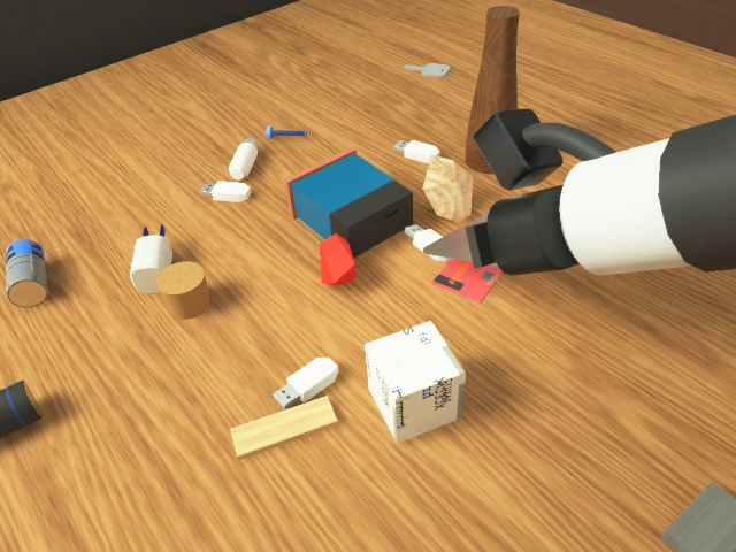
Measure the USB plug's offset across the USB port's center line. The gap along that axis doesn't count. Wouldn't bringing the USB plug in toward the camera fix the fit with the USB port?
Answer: No
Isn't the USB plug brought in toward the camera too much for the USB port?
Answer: Yes
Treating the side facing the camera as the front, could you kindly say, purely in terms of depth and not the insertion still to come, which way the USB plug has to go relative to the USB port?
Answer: Toward the back
